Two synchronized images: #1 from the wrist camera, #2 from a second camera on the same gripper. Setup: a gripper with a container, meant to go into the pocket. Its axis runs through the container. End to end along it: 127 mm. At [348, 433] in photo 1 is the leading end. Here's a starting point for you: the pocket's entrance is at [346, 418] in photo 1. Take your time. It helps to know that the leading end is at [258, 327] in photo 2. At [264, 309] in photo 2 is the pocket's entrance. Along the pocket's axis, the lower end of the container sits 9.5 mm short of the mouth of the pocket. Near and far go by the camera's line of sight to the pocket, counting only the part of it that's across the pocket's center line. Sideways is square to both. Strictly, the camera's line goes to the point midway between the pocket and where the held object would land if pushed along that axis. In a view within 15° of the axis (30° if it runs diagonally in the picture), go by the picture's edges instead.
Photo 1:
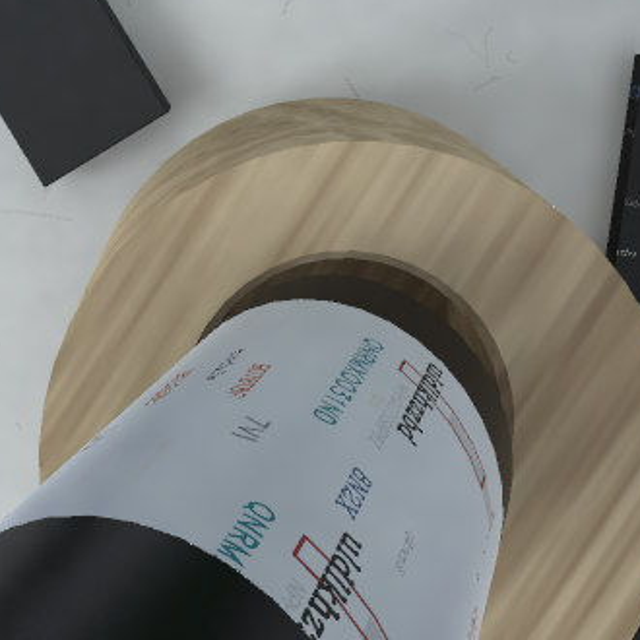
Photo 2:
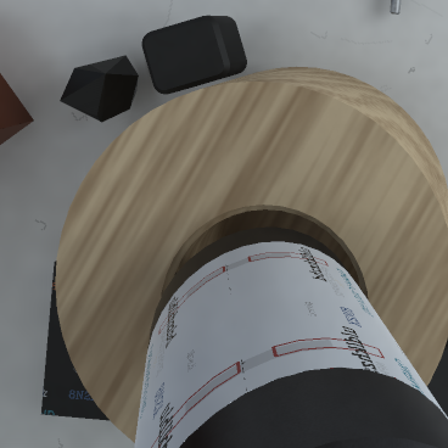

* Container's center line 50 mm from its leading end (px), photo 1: [258, 583]
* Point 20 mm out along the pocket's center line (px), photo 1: [357, 467]
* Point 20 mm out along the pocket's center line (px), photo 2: [246, 340]
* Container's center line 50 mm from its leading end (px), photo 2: [279, 417]
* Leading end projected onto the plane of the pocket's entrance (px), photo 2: [266, 313]
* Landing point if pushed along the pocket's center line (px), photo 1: [343, 411]
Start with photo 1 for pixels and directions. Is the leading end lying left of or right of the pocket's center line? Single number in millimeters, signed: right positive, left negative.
-0.3
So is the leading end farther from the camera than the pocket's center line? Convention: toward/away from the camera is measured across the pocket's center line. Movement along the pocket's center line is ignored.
No
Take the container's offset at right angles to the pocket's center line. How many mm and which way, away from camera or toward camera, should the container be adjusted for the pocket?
1.3 mm away from the camera.
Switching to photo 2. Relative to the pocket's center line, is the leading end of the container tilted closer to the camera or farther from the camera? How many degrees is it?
Farther, 11.8°
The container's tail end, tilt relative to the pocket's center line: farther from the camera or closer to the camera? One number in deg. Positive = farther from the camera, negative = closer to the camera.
-11.8
